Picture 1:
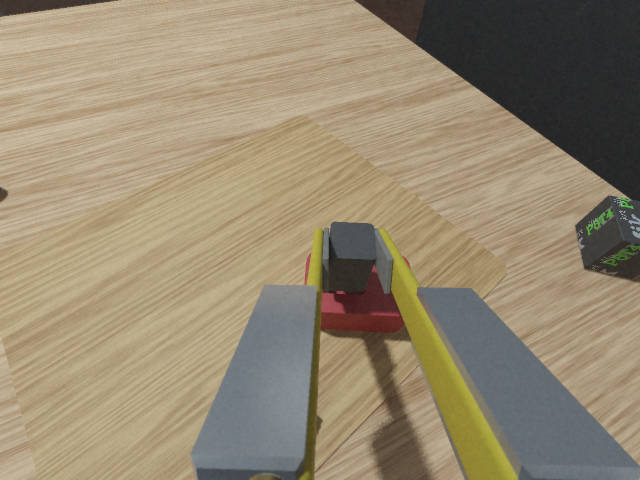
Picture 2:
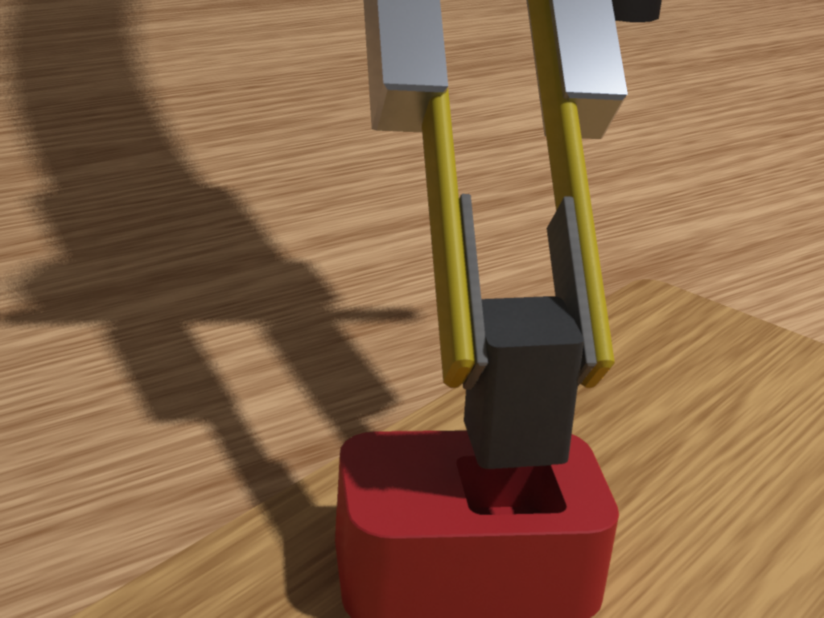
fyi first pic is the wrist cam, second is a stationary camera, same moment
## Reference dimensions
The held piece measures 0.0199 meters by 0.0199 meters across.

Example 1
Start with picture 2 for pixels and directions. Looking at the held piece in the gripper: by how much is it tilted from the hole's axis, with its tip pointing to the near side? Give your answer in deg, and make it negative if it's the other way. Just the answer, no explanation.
-2
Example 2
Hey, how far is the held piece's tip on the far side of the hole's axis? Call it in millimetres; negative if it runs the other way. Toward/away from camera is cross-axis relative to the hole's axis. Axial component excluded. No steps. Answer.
3.8
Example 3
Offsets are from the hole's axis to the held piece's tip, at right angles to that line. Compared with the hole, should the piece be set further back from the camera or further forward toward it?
Further forward
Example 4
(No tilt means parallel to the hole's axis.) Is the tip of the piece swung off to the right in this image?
Yes.
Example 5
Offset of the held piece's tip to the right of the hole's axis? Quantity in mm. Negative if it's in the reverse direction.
-0.3
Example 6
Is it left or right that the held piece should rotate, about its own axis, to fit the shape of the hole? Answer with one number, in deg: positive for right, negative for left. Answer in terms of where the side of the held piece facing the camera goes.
-2
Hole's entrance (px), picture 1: (345, 276)
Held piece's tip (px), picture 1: (345, 274)
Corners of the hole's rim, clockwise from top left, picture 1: (326, 258), (364, 260), (365, 295), (324, 293)
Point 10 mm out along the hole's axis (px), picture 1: (346, 267)
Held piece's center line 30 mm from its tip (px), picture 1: (353, 240)
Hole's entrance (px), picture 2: (510, 483)
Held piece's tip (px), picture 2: (514, 439)
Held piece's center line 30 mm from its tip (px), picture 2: (526, 321)
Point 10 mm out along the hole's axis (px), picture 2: (515, 446)
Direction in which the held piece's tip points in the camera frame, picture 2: [-0.04, 0.87, 0.49]
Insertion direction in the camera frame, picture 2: [-0.07, 0.88, 0.47]
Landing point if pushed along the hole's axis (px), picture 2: (510, 473)
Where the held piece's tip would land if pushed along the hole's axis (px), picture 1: (343, 282)
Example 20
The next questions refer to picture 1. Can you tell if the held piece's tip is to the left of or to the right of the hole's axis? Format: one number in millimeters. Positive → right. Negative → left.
-0.2
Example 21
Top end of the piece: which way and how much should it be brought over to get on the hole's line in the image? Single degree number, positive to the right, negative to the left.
-2°
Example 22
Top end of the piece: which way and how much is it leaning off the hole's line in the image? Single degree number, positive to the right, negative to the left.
2°
